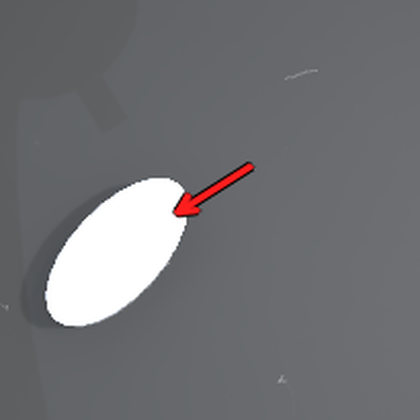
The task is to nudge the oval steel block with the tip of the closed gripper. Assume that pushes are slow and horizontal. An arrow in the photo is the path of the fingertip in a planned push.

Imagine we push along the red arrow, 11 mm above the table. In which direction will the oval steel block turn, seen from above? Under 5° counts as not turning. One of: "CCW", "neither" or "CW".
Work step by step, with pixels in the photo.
The push goes from (249, 166) to (178, 212).
In the photo, it goes mostly left.
The center of mass is at (117, 253).
The push's line passes through the center of mass.
Pushing left, through the center of mass, slides it with almost no turn.
Answer: neither
